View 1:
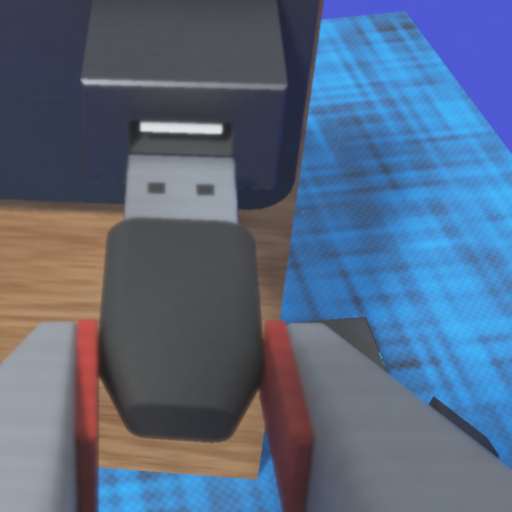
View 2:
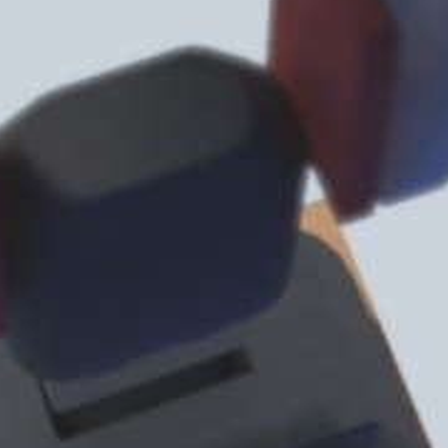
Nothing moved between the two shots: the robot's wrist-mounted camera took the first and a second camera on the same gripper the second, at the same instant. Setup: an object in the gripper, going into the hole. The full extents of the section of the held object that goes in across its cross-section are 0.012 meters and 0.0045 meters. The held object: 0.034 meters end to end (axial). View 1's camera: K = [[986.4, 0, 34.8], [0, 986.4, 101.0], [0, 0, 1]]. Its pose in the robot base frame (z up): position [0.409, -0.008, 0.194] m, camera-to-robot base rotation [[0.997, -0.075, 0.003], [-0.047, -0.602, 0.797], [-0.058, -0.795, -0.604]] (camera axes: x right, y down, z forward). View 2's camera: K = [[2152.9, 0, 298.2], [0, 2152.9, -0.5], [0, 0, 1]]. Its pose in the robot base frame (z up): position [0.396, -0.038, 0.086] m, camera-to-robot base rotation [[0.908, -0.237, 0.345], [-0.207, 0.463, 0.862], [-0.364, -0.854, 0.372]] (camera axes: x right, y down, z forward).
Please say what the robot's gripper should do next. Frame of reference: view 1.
It's lined up and straight, so guide it straight in.
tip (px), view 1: (180, 170)
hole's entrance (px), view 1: (180, 138)
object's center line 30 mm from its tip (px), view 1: (179, 387)
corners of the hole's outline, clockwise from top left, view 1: (128, 120), (234, 123), (232, 155), (128, 151)
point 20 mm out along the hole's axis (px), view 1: (179, 260)
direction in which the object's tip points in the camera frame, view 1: [0.12, -0.61, 0.79]
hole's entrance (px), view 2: (145, 367)
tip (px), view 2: (144, 341)
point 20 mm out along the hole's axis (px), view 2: (139, 263)
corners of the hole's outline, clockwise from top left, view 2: (31, 365), (229, 293), (259, 369), (58, 443)
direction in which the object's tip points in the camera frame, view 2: [-0.05, 0.42, 0.91]
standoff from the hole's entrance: 5.8 mm
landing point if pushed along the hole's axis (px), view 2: (145, 367)
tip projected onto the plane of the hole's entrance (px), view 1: (180, 138)
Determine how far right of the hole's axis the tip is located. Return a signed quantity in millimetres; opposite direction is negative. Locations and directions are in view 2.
0.0
